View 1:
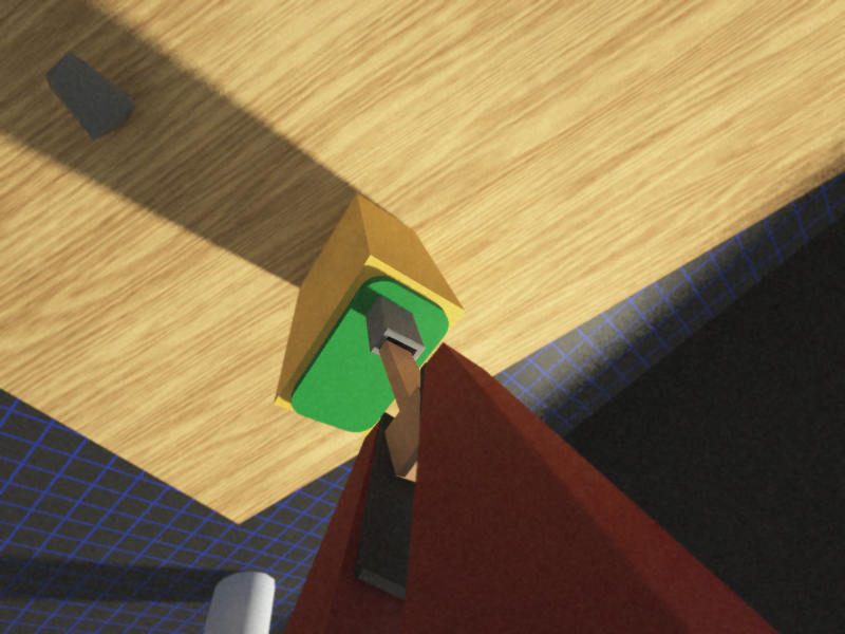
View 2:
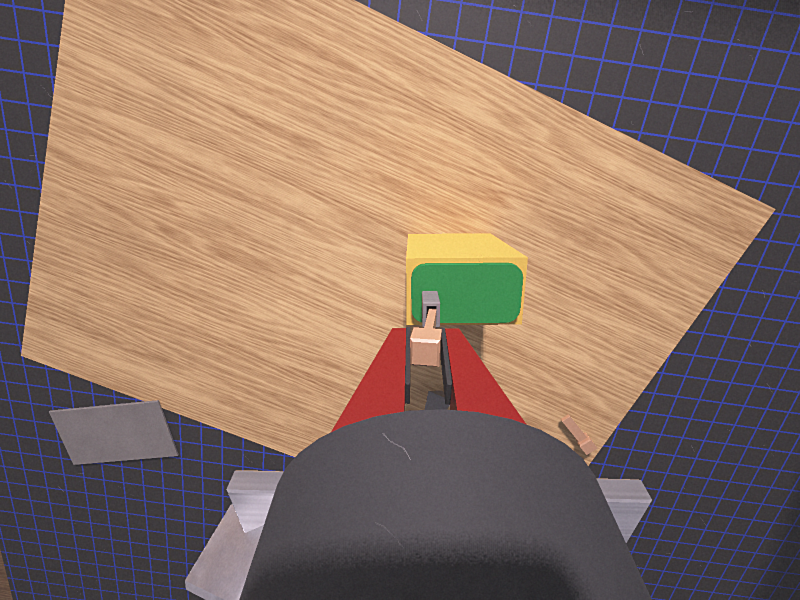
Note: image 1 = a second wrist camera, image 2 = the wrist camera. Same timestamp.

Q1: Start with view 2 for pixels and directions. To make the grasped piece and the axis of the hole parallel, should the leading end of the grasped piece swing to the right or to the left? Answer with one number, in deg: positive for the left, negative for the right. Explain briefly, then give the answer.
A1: Leading end at (432, 317)
30 mm back along its center line: (427, 341)
If it were straight, that would be at (436, 341)
The difference has a component of 8.9 px to the left
At about 2.4 px/mm, that's 8.9 / 2.4 = 3.7 mm
Its tail end leans asin(3.7 / 30) = 7° that way, so its leading end points to the right
Final answer: 7

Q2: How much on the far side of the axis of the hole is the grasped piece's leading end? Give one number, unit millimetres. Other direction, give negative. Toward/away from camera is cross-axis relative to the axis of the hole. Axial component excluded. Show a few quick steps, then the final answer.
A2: View 2: leading end at (432, 317), hole at (431, 315)
View 1: leading end at (394, 351), hole at (398, 350)
Let g be the gap along the axis, d the offset away from view 2's camera, and s the offset to the right in view 2
s ≈ 0.4 mm
In view 2 it looks 0.9 mm out along the axis: 0.34 g + 0.94 d = 0.9
In view 1 it looks 0.1 mm out along the axis: 0.57 g - 0.49 d + 0.66 s = 0.1
Solving: g = 0.4 mm, d = 0.8 mm
Final answer: 0.8
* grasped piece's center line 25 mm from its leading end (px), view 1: (418, 405)
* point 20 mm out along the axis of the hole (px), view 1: (410, 398)
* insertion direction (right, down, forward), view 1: [-0.19, -0.48, 0.86]
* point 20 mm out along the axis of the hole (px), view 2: (433, 330)
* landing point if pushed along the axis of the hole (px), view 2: (432, 316)
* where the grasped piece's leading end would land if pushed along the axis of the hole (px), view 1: (394, 350)
